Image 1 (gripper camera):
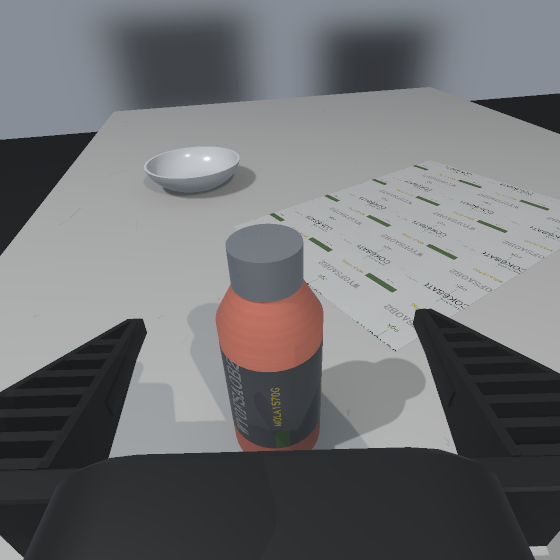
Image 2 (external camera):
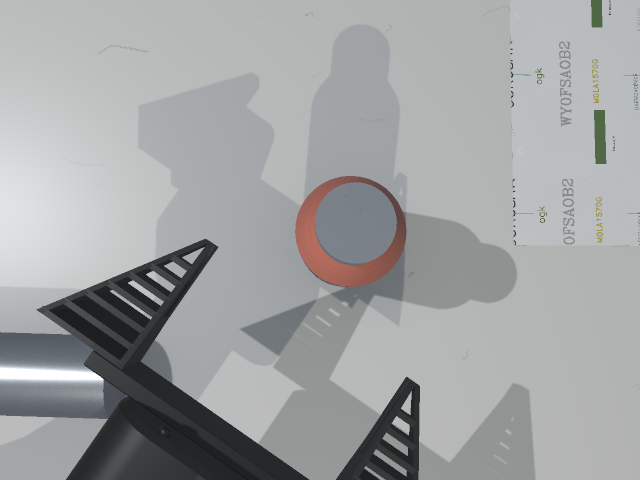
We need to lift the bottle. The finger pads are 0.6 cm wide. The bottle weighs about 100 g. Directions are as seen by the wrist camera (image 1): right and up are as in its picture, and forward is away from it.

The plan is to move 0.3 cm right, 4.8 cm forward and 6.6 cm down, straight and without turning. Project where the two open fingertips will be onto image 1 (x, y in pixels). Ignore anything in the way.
(191, 469) and (383, 464)

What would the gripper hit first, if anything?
The table

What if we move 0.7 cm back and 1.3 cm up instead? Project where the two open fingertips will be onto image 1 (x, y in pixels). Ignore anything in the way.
(136, 283) and (422, 273)

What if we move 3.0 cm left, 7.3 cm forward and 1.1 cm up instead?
(134, 285) and (300, 279)

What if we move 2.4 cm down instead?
(145, 403) and (413, 395)

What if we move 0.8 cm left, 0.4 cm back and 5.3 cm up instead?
(111, 144) and (389, 132)

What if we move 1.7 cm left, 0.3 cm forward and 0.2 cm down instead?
(94, 331) and (356, 322)

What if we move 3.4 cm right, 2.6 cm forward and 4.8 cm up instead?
(261, 186) and (481, 177)
